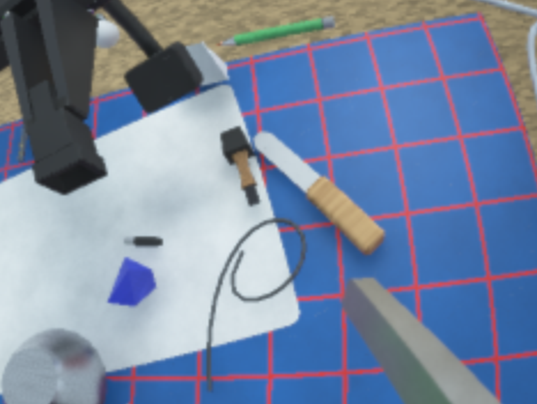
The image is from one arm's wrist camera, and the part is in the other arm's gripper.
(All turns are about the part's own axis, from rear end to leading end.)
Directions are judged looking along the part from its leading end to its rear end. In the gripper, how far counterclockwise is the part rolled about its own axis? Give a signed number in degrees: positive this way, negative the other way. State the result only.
-12.2
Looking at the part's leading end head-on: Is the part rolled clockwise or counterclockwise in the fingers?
Clockwise
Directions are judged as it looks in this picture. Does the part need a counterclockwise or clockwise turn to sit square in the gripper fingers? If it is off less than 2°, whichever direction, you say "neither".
Counterclockwise
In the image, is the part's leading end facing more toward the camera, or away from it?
Toward
